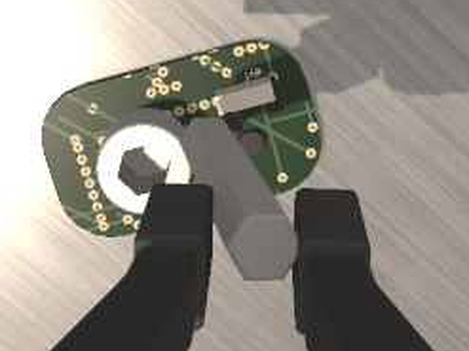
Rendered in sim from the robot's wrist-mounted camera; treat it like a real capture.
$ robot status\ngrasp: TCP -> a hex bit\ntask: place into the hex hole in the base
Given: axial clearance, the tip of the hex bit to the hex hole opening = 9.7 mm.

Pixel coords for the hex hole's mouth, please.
(143, 170)

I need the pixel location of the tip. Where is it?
(206, 140)

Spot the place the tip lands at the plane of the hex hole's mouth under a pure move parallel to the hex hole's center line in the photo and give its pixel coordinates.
(206, 126)

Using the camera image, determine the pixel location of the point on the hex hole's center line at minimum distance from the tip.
(140, 185)

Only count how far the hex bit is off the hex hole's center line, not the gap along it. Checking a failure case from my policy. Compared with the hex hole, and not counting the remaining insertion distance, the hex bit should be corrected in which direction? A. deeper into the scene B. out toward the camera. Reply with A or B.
A

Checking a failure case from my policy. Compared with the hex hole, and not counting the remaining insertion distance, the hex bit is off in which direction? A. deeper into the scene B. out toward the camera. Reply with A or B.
B

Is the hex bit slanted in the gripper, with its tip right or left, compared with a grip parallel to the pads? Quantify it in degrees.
left, 10°

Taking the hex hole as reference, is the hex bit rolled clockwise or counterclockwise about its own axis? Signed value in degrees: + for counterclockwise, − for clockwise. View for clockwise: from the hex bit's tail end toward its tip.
-17

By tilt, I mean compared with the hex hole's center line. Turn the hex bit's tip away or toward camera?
toward

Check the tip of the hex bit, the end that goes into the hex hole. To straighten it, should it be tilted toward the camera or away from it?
Toward the camera

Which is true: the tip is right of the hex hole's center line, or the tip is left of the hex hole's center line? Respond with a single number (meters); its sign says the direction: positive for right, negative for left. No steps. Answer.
0.0104
